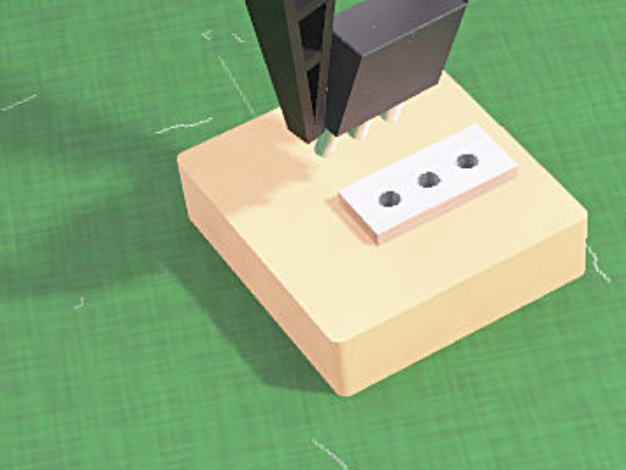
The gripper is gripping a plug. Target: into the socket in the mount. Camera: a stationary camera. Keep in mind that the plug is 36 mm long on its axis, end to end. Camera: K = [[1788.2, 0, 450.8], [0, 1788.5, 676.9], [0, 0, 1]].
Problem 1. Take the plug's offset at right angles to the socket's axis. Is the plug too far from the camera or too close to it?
Too close to the camera, by 8.6 mm.

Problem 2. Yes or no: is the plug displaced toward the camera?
Yes

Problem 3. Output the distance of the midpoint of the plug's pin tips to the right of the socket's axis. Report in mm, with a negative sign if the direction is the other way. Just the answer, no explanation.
-17.1

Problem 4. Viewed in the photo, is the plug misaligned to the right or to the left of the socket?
Left

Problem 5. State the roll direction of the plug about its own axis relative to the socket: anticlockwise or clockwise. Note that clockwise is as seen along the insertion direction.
Anticlockwise

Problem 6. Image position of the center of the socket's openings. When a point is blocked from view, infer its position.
[428, 177]

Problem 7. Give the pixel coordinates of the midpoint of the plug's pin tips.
[356, 133]

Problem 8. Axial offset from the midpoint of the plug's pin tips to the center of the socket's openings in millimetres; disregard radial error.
23.6 mm

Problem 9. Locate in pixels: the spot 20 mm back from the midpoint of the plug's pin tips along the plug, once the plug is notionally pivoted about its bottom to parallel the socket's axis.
[349, 65]

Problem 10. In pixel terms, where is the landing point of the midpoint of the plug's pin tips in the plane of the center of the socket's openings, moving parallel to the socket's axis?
[363, 206]
